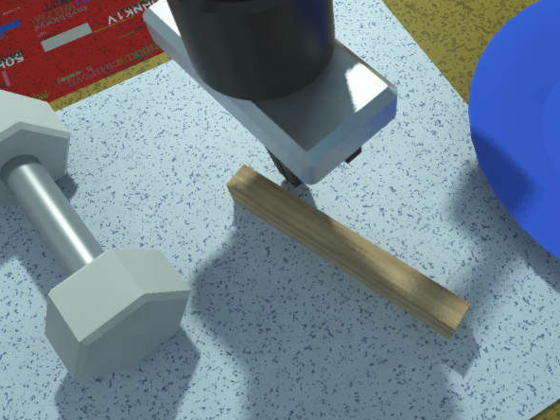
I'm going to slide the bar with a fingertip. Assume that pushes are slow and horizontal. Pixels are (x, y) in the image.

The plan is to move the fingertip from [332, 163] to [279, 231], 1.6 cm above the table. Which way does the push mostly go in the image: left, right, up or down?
down

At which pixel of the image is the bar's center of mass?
[342, 248]

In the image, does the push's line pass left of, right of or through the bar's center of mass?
Left of it

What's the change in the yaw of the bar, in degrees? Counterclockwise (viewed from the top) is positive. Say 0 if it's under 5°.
19
